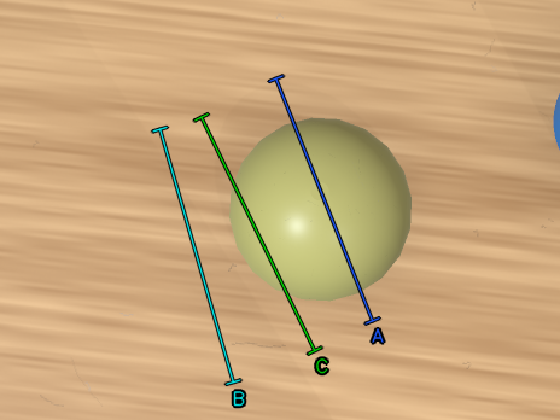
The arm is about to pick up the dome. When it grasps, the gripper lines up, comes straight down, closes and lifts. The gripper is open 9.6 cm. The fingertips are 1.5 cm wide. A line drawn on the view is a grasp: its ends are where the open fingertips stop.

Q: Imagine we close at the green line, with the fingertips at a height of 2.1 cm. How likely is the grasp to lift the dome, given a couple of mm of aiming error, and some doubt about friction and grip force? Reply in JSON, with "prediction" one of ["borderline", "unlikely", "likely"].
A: {"prediction": "unlikely"}
